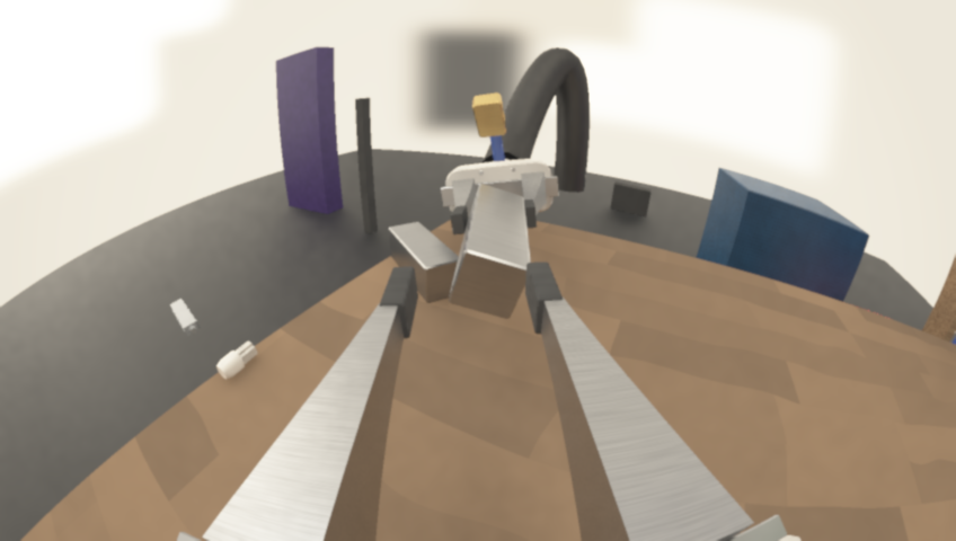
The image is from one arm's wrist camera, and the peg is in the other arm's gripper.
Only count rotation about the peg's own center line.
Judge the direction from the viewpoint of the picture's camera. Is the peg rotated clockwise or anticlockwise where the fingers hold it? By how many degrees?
25° clockwise
